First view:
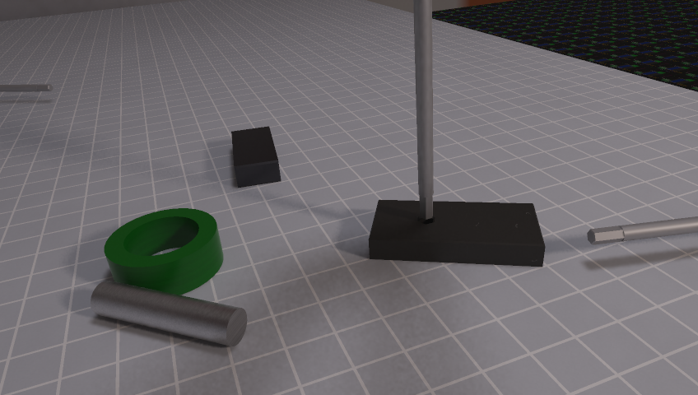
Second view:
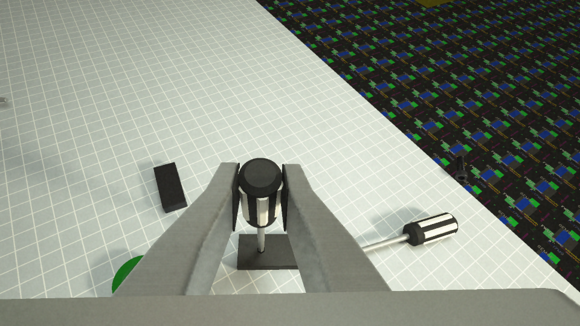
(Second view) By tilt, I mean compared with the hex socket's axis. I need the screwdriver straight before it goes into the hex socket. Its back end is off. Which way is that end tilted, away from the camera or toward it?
Toward the camera.
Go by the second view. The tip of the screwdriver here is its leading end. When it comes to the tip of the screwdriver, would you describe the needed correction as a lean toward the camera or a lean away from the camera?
Toward
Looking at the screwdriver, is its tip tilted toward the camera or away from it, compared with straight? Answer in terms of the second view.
away
